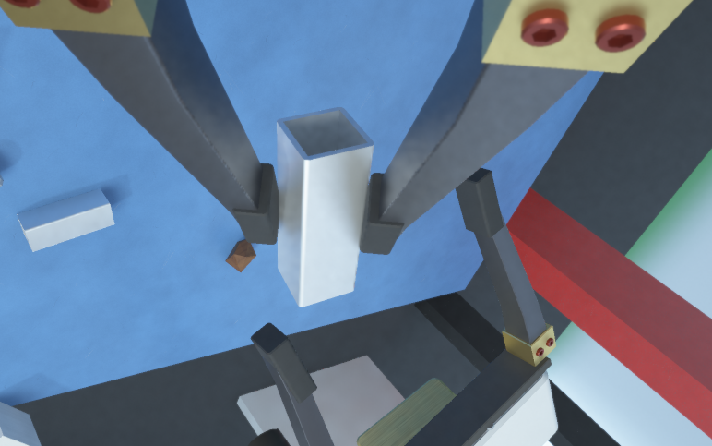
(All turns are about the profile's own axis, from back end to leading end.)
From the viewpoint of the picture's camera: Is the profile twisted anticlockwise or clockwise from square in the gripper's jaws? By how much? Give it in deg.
28.6 deg anticlockwise
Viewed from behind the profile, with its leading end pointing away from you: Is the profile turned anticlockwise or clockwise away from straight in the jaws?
Anticlockwise
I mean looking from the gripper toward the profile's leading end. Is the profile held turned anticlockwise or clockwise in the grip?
Anticlockwise
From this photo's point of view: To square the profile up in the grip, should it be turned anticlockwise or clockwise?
Clockwise
